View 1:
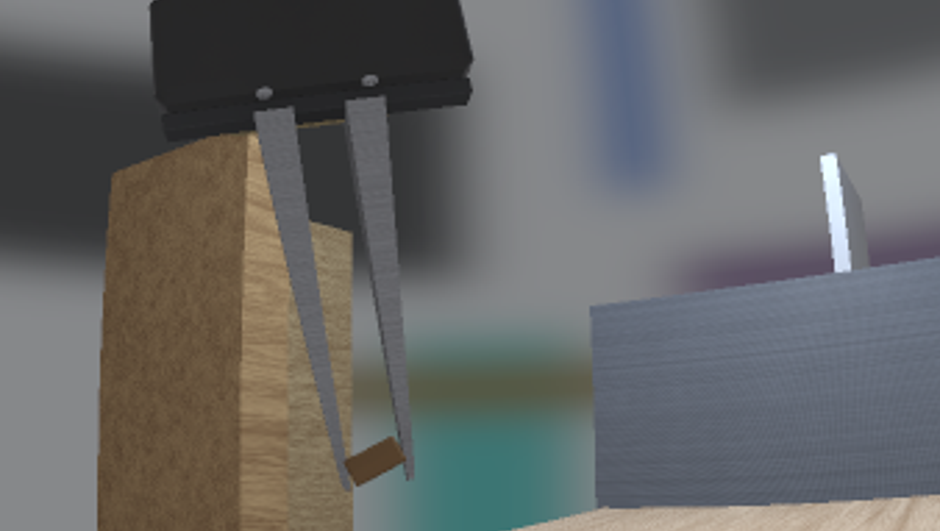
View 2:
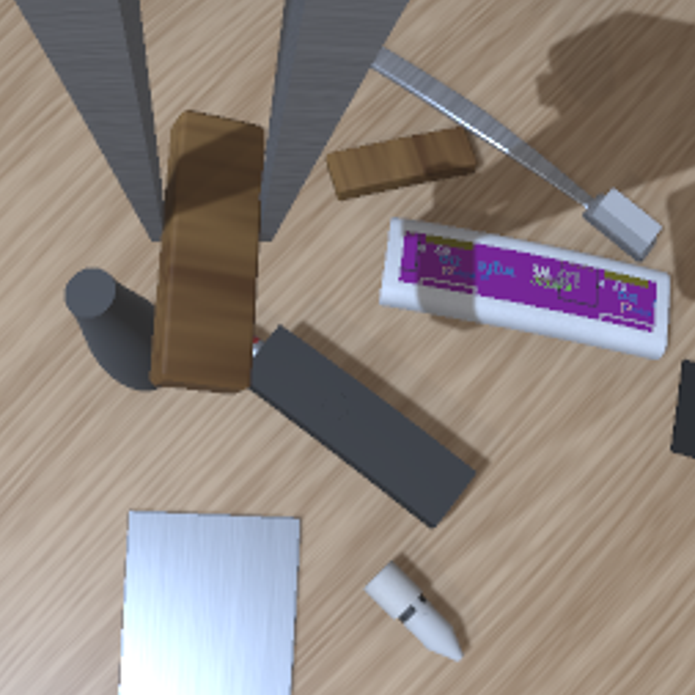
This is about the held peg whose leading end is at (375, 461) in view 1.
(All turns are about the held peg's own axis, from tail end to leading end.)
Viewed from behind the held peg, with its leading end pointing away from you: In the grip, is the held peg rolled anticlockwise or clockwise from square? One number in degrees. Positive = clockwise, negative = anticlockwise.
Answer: 19
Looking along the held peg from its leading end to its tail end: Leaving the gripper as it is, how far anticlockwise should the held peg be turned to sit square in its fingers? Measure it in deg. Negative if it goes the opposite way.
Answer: -19
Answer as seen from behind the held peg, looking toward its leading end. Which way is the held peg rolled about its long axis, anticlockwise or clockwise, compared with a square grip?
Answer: Clockwise
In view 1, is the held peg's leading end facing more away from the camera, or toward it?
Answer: Toward
